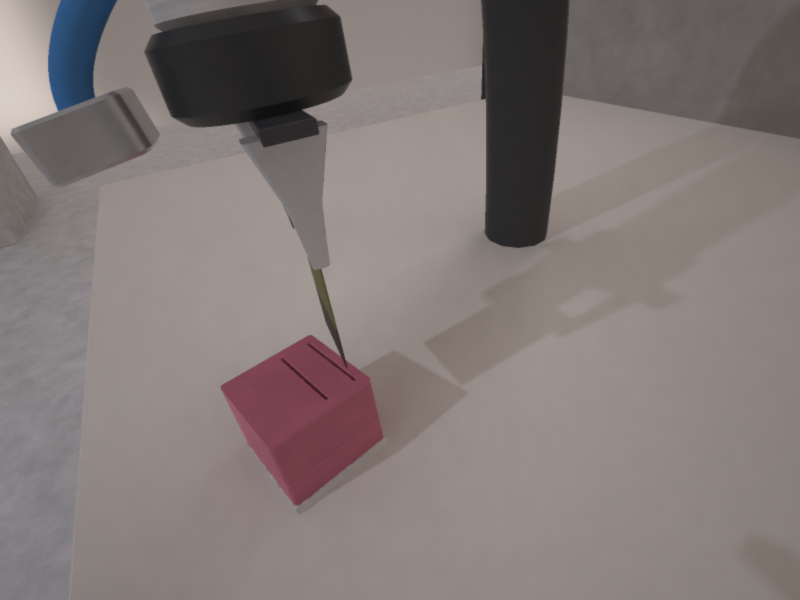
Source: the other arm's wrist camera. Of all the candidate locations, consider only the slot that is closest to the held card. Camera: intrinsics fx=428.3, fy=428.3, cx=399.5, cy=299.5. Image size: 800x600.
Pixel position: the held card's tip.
(335, 343)

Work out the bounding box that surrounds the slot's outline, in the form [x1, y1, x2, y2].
[307, 342, 355, 379]

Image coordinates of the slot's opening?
(330, 360)

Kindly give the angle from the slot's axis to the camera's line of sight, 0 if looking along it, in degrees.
52

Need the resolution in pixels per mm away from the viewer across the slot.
1.0

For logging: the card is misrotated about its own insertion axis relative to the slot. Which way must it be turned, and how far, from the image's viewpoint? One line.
counterclockwise 20 degrees

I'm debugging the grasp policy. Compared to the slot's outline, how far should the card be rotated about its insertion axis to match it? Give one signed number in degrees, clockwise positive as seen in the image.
-20°

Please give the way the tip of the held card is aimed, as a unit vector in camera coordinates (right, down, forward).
[0.13, 0.83, 0.54]

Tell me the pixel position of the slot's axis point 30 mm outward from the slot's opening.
(318, 322)

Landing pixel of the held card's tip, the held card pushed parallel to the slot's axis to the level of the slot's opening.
(338, 354)

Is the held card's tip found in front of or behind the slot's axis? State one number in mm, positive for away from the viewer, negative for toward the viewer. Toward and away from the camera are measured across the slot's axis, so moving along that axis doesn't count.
+2.6

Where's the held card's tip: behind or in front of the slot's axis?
behind

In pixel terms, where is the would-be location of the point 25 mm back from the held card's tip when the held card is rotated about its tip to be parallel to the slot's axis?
(327, 311)
